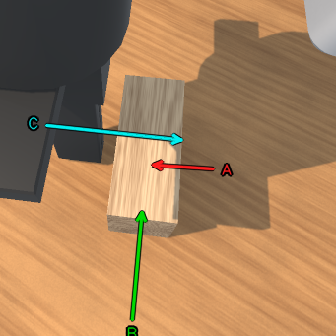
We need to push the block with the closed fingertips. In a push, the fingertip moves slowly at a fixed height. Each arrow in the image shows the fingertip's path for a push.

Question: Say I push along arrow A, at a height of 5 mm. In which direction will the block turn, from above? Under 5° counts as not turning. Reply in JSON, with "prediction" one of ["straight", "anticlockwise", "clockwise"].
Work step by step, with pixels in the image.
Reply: The push goes from (212, 168) to (153, 164).
In the image, it goes mostly left.
The center of mass is at (146, 155). Projected to the push's height, it's at (145, 164).
The push's line passes through the center of mass.
Pushing left, through the center of mass, slides it with almost no turn.
Answer: {"prediction": "straight"}
